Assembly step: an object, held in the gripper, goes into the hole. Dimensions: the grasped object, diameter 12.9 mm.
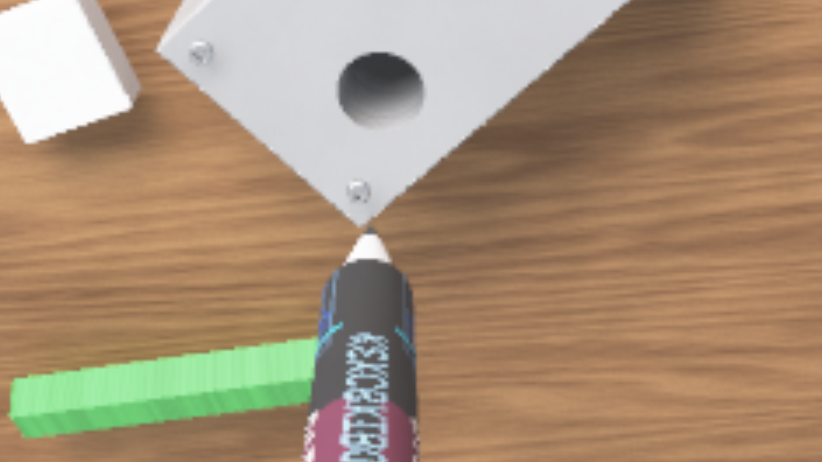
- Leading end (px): (370, 229)
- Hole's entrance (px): (380, 92)
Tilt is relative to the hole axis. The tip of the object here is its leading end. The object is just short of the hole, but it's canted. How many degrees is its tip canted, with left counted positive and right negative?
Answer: +2°
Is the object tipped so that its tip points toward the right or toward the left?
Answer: Its tip points toward the left.
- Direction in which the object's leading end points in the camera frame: [0.00, -0.23, 0.97]
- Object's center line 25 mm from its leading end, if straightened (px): (356, 322)
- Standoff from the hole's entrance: 10 mm
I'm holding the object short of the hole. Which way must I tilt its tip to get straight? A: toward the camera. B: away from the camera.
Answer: A
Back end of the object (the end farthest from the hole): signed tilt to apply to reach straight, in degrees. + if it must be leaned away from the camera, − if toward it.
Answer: 11°
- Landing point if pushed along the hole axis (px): (375, 196)
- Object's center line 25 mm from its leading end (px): (368, 294)
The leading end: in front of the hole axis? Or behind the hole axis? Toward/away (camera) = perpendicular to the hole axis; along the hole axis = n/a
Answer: Behind
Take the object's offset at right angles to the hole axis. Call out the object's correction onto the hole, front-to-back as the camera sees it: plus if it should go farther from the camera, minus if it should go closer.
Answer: -20 mm
